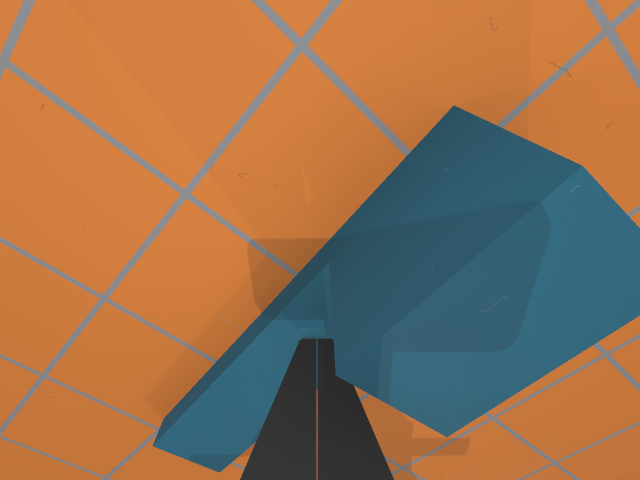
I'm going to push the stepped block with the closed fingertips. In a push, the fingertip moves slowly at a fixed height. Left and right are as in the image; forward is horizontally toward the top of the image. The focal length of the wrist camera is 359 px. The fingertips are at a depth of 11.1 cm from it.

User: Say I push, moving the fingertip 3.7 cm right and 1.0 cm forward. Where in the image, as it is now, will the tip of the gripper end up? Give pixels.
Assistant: [440, 317]

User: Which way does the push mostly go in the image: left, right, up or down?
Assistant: right

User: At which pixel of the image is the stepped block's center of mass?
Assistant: [369, 308]

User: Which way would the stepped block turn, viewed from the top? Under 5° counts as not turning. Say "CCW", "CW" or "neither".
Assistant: CCW
